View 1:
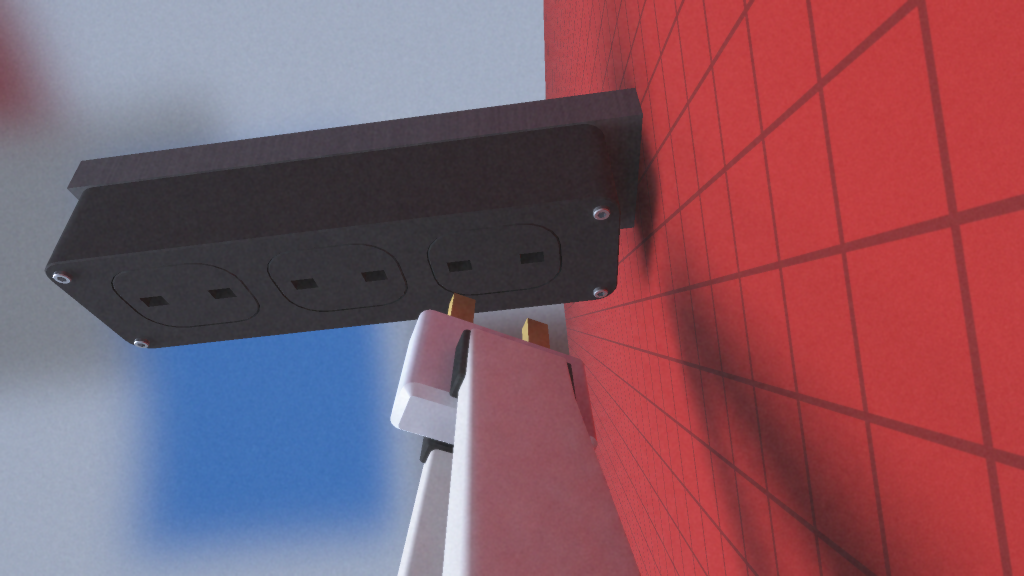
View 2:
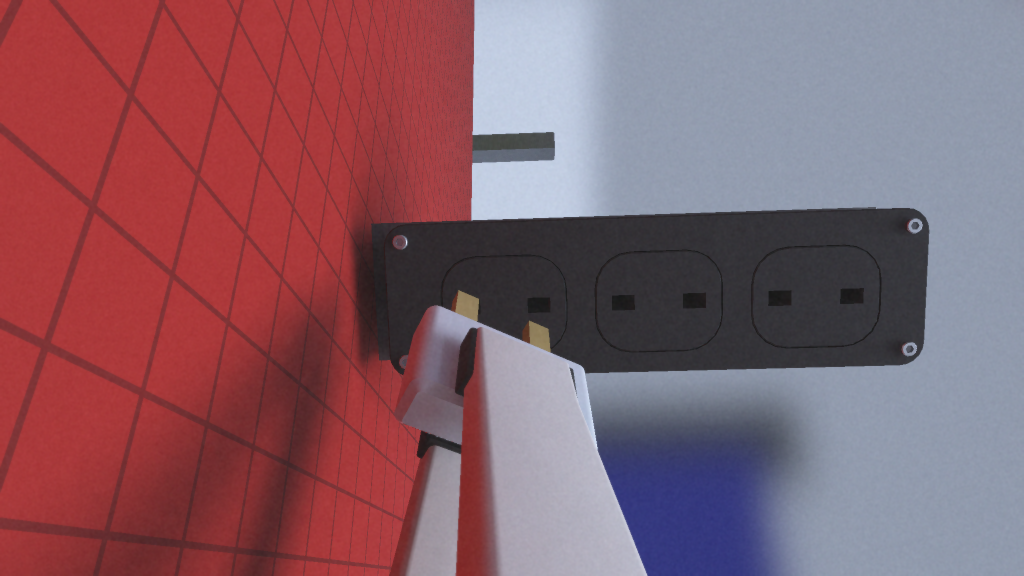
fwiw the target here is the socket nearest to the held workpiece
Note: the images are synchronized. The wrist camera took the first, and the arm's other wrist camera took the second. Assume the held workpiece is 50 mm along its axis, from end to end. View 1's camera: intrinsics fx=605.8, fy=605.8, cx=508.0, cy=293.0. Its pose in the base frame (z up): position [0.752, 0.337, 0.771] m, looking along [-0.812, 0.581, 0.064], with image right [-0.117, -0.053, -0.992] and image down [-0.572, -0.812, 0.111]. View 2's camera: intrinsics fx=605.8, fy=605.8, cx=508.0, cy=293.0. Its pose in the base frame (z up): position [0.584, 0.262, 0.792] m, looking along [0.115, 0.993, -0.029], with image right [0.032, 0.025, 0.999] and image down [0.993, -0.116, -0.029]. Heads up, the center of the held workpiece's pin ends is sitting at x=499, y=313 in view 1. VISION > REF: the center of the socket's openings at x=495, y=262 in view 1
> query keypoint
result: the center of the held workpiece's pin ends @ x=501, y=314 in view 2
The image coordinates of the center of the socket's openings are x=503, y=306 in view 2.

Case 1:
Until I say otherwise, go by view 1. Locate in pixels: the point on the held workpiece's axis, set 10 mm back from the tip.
x=498, y=333
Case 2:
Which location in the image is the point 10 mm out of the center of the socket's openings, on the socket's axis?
x=497, y=288
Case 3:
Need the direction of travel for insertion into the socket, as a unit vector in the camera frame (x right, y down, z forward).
[-0.05, -0.81, 0.58]
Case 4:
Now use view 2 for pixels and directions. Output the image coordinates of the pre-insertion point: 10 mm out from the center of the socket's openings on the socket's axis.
x=502, y=310
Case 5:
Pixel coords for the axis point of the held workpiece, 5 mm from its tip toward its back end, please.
x=500, y=324
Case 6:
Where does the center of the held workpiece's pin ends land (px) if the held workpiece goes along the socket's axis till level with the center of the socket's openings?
x=503, y=305
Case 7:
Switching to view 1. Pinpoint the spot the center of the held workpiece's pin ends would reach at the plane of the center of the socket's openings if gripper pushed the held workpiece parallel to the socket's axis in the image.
x=496, y=262
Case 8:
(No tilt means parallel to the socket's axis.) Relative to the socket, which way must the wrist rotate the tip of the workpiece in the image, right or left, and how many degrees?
Left, 3 degrees
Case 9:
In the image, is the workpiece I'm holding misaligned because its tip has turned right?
Yes
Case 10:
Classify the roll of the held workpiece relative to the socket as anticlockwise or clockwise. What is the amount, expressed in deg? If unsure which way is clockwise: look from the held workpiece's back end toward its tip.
29° clockwise
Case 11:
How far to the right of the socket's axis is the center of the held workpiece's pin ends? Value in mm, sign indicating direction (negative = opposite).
0
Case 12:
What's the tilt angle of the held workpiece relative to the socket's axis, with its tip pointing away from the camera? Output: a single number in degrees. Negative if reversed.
24
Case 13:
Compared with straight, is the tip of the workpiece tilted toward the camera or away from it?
The tip is tilted 24° away from the camera.
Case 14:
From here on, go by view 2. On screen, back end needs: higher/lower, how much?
Higher, 24°
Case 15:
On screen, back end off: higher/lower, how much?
Lower, 24°
